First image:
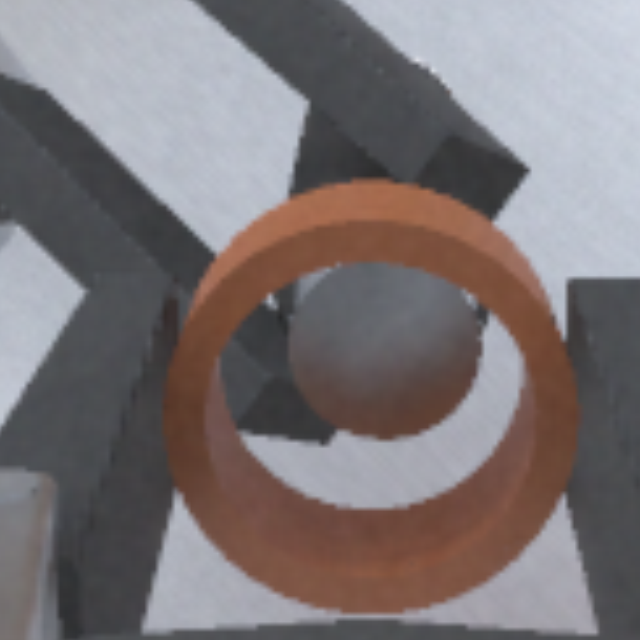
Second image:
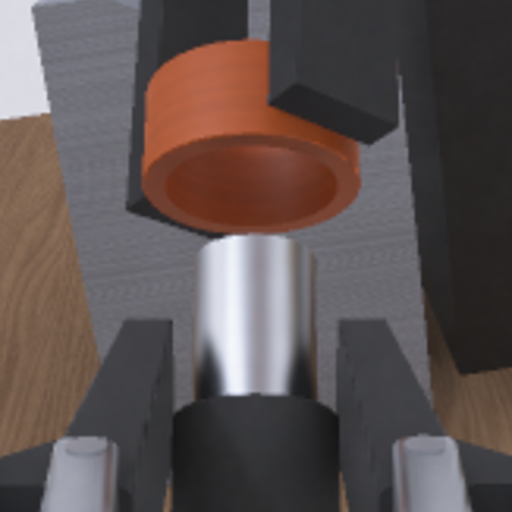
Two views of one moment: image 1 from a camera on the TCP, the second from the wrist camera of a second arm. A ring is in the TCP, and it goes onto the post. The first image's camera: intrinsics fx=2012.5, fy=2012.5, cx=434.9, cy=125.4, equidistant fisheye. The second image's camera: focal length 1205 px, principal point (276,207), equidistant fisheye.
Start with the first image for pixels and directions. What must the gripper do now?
It's lined up and straight, so slide it straight on.
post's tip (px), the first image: (385,348)
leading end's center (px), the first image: (371,367)
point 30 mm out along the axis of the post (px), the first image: (386,444)
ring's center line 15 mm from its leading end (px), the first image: (370,415)
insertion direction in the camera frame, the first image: [-0.03, -0.17, 0.99]
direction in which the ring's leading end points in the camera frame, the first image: [-0.03, -0.16, 0.99]
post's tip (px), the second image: (254,260)
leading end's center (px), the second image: (251,188)
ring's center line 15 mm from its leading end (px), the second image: (251,110)
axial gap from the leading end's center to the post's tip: 12 mm
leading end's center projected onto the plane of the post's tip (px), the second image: (251,255)
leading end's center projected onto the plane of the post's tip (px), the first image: (371,333)
